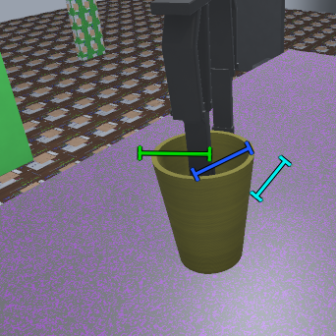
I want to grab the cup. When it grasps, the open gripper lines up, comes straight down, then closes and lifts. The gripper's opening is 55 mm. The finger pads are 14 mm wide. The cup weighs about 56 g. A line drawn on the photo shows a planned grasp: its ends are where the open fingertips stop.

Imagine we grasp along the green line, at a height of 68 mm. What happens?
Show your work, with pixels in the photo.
Open fingertips: (139, 153) and (209, 154)
Way in: a finger hits the cup at (215, 131).
Answer: A finger hits the cup on the way in.
